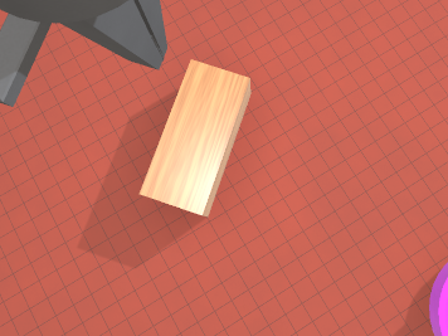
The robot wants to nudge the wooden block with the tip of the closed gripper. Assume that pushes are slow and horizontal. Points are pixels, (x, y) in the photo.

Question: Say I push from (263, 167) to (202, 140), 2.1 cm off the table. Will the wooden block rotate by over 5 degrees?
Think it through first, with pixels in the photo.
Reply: In the photo, it goes mostly left.
The center of mass is at (199, 139).
The push's line passes through the center of mass.
Pushing left, through the center of mass, slides it with almost no turn.
Answer: No
